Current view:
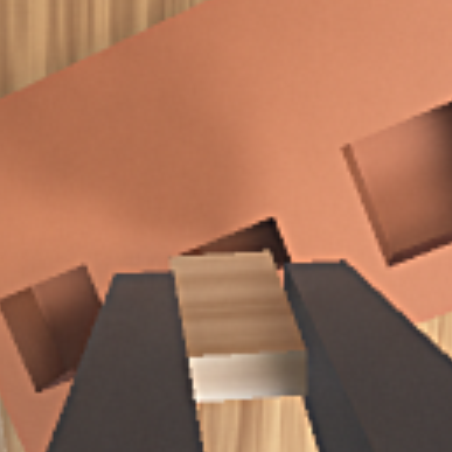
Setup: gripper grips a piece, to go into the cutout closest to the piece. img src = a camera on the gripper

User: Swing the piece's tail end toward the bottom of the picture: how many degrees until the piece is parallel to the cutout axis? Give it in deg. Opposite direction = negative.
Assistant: -13
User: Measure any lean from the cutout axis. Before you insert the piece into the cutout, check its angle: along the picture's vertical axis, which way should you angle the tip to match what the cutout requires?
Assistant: Down
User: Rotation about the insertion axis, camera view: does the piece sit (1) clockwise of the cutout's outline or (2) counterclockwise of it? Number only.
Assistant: 1
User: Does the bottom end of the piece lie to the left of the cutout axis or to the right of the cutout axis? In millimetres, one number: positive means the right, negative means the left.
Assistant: +0.1
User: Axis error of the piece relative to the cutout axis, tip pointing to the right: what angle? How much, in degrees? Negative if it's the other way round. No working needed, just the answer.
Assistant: -16
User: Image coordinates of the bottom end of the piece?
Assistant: [219, 273]
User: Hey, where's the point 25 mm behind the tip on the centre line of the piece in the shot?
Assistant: [241, 361]
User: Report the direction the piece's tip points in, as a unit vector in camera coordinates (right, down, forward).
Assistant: [-0.04, -0.44, 0.90]
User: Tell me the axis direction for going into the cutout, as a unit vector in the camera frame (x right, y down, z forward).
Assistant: [0.24, -0.23, 0.95]
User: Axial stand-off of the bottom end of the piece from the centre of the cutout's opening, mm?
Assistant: Can't tell exactly from nearly end-on: roughly 1 to 18 mm. A look from the side would help.
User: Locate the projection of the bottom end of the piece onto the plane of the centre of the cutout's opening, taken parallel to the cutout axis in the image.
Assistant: [234, 262]
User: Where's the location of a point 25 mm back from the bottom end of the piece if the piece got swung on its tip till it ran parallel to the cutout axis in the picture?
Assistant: [174, 308]
